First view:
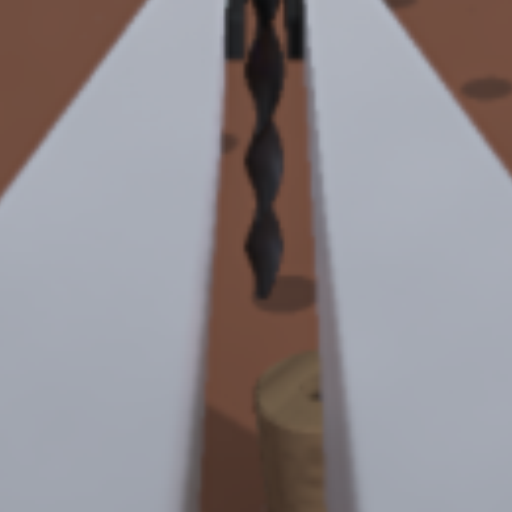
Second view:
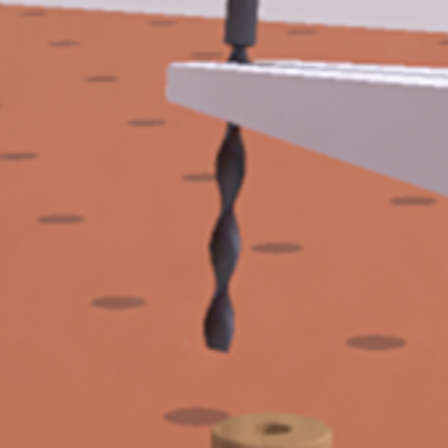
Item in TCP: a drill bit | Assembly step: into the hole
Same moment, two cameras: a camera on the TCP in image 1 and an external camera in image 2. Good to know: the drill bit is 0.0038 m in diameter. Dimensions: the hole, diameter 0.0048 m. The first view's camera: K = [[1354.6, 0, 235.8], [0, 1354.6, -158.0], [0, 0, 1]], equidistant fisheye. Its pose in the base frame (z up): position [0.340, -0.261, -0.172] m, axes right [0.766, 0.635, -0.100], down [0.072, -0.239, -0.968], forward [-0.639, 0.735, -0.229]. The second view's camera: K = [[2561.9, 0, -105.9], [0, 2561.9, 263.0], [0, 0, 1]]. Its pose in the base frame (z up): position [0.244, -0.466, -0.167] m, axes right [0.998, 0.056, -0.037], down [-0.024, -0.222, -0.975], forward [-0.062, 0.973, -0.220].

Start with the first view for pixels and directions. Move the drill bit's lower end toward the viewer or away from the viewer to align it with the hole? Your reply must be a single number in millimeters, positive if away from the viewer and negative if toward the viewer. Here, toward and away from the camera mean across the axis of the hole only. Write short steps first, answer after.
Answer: The first view: lower end at (263, 289), hole at (324, 386)
The second view: lower end at (217, 349), hole at (271, 428)
Let g be the gap along the axis, d the offset away from the first view's camera, and s the offset to the right in the first view
s ≈ -5.0 mm
In the first view it looks 10.2 mm out along the axis: 0.8 g + 0.59 d + 0.01 s = 10.2
In the second view it looks -6.2 mm across the axis (right is positive): -0.71 d + 0.7 s = -6.2
Solving: g = 10.0 mm, d = 3.8 mm
=> -3.8

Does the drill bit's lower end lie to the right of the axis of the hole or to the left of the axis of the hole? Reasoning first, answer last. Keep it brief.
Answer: Lower end at (263, 289), hole at (324, 386)
Gap along the axis ≈ 9.9 mm
Pushed straight in, it lands at (272, 369)
Its miss has a component of 49.8 px to the left
Scale that way ≈ 9.97 px/mm
Offset = 49.8 / 9.97 = 5.0 mm
=> left

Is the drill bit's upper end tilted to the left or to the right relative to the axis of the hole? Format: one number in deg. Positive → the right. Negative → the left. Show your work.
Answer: Lower end at (263, 289)
20 mm back along its center line: (264, 108)
If it were straight, that would be at (243, 108)
The difference has a component of 20.8 px to the right
At about 10.83 px/mm, that's 20.8 / 10.83 = 1.9 mm
Its upper end leans asin(1.9 / 20) = 5° that way, so its lower end points to the left
=> 5
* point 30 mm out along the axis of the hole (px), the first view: (299, 119)
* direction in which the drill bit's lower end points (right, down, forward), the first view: [0.00, 0.97, 0.24]
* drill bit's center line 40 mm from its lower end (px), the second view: (242, 6)
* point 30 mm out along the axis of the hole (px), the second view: (270, 178)
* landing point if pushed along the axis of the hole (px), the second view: (217, 430)
